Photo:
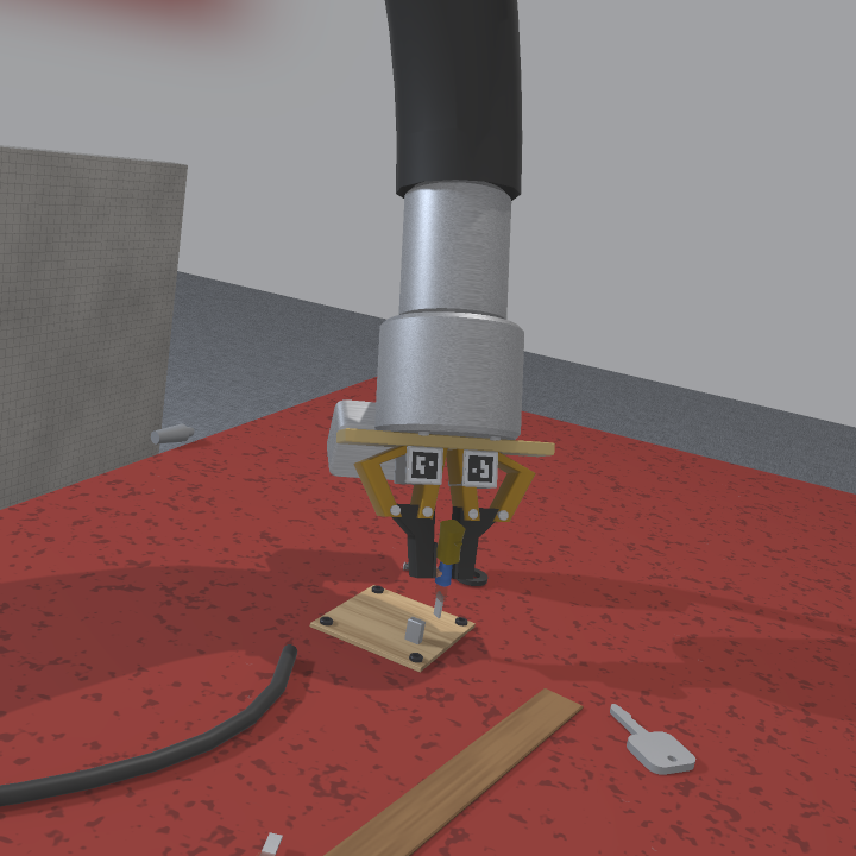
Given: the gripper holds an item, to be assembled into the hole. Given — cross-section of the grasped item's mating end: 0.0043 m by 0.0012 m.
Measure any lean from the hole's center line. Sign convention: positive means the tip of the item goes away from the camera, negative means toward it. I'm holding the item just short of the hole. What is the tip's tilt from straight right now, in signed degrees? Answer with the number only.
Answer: 10
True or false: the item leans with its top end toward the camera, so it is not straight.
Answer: True
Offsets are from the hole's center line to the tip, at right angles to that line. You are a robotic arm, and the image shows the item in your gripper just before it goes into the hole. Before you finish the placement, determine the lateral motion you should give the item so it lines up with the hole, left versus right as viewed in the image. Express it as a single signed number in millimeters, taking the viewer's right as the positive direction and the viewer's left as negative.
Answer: -8.9 mm
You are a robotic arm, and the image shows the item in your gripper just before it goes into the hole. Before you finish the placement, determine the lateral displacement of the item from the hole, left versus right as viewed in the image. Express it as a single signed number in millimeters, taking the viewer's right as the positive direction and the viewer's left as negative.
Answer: +8.9 mm
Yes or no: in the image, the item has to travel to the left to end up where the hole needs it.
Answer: Yes
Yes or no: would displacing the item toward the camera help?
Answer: No
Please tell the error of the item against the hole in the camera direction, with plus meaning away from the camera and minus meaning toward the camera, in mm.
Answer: -2.4 mm
